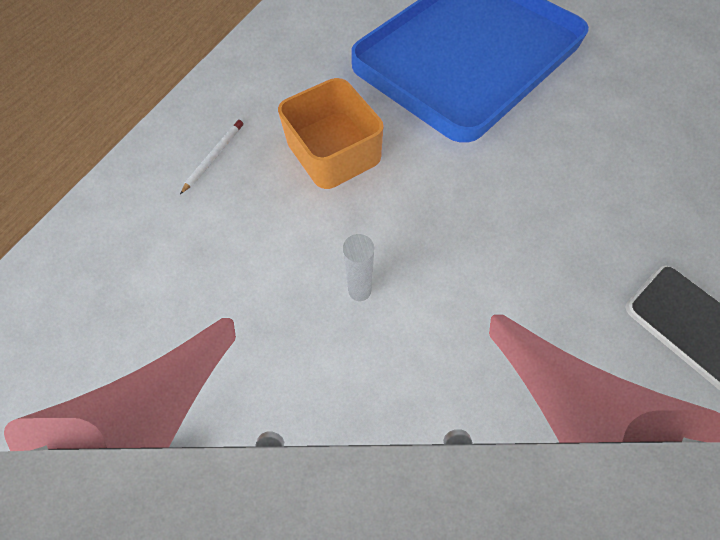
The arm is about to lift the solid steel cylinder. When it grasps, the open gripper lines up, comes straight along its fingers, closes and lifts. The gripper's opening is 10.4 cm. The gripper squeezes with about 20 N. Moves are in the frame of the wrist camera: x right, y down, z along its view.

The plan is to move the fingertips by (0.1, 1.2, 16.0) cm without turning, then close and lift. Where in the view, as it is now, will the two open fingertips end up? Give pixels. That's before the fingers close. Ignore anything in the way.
(303, 310) and (420, 308)

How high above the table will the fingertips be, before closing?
5.0 cm

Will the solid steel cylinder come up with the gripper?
No.
